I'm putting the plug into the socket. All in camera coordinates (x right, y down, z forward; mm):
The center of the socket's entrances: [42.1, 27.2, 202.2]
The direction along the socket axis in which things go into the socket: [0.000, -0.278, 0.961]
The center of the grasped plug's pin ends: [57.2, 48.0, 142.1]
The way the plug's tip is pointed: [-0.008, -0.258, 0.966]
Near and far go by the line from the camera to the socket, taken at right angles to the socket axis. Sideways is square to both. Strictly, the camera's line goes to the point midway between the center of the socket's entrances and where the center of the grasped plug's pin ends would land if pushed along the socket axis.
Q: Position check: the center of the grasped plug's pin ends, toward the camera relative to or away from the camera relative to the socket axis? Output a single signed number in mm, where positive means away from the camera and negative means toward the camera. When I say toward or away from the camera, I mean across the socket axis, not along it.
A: 10.5

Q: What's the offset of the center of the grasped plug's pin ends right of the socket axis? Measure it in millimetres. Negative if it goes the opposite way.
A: 11.3

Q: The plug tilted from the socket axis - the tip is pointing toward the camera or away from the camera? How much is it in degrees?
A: away, 0.8 deg

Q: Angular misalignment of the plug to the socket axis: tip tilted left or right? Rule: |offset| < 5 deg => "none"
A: none
